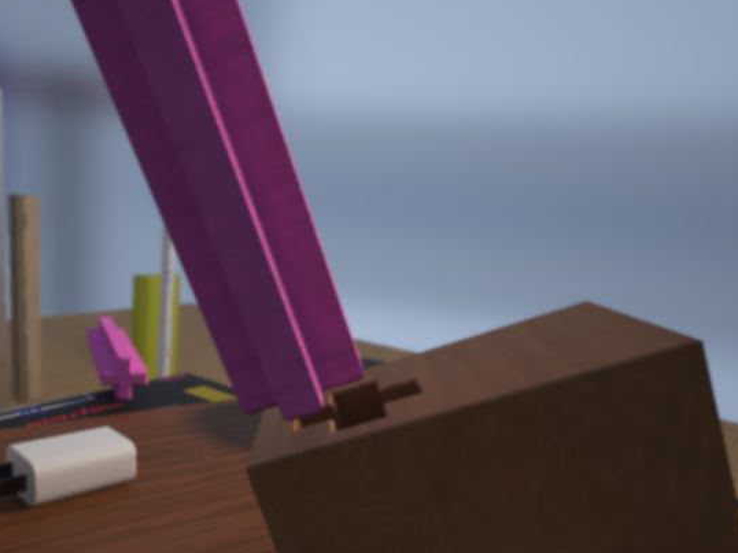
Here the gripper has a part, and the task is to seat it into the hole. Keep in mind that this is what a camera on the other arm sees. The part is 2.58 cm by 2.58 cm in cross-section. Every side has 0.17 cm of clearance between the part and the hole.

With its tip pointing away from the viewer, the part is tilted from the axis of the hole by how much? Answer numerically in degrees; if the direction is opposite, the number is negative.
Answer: 8

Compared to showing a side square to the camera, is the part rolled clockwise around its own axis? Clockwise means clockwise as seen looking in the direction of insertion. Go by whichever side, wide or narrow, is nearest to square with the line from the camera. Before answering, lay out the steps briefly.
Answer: Across its tip, its midline runs from [251, 408] to [358, 375]
Square to the camera, that would run from [251, 411] to [357, 372]
So it's rolled about 7° clockwise
=> yes

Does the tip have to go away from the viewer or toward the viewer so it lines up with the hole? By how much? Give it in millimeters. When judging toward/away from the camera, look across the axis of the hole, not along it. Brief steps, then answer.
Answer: Tip at [304, 392], hole at [355, 403]
Gap along the axis ≈ 10.9 mm
Pushed straight in, it lands at [320, 439]
Its miss has a component of 23.1 px toward the viewer
Scale that way ≈ 1.41 px/mm
Offset = 23.1 / 1.41 = 16.4 mm
=> away, 16.4 mm

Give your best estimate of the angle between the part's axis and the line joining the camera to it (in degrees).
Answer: 67°

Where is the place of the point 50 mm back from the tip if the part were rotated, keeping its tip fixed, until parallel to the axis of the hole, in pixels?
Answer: [221, 157]
